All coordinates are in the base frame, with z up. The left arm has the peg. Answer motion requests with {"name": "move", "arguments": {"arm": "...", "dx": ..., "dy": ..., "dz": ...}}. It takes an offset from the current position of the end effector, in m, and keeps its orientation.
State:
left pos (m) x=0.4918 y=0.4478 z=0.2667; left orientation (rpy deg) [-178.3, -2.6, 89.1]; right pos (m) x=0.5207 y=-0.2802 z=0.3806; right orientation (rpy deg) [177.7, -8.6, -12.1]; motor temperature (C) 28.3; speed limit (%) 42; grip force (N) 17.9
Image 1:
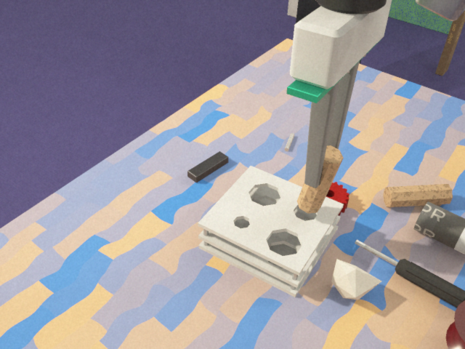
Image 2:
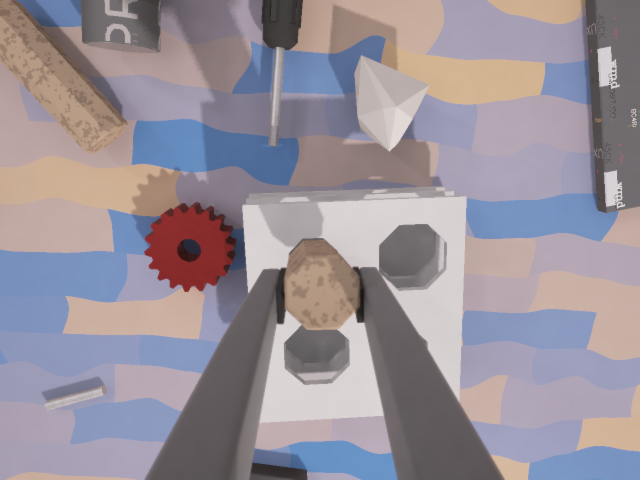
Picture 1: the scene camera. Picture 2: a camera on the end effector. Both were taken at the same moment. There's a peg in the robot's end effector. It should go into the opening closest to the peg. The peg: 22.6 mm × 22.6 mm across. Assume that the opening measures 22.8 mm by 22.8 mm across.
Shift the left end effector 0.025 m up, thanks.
{"name": "move", "arguments": {"arm": "left", "dx": 0.0000, "dy": 0.0000, "dz": 0.0250}}
